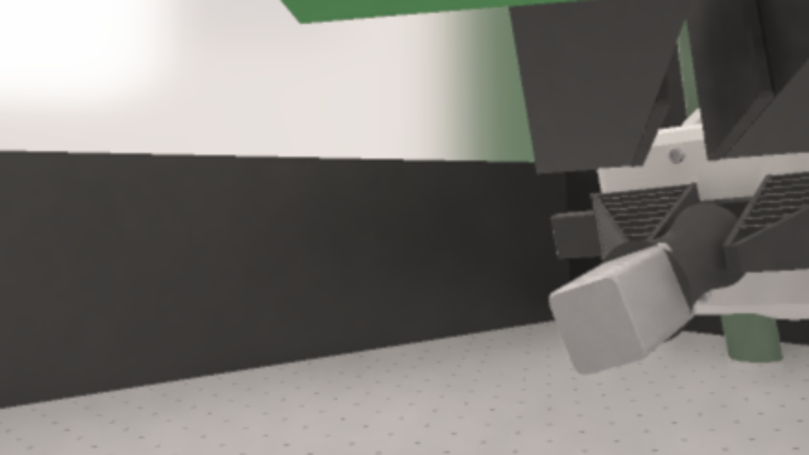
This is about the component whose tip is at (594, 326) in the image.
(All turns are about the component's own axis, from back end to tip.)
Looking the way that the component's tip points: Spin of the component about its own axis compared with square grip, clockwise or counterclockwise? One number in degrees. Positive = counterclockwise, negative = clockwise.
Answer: -14
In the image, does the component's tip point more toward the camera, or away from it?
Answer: Toward
